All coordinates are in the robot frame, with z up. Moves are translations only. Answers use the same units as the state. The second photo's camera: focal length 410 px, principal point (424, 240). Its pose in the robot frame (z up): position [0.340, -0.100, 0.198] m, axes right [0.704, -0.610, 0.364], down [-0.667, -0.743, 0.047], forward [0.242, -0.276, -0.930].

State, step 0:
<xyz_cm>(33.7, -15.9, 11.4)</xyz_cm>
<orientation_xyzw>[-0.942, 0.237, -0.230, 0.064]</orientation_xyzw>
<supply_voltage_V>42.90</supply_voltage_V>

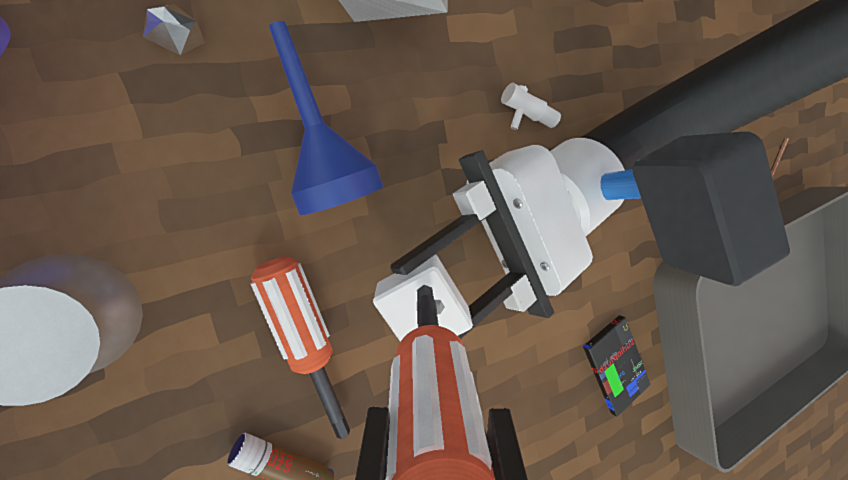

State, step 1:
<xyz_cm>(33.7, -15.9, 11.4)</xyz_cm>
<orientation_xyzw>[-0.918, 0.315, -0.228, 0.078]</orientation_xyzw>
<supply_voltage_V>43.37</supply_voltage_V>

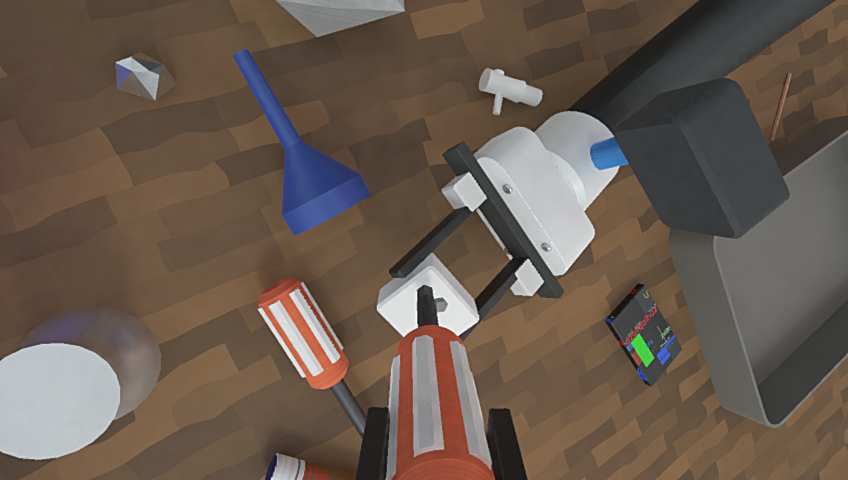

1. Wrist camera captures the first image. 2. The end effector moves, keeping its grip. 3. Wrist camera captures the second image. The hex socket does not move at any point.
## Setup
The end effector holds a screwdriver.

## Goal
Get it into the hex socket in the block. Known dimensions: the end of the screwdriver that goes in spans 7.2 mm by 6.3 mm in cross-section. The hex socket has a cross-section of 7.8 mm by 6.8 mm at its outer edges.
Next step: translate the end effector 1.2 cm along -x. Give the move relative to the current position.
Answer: (-1.2, 0.0, 0.0)
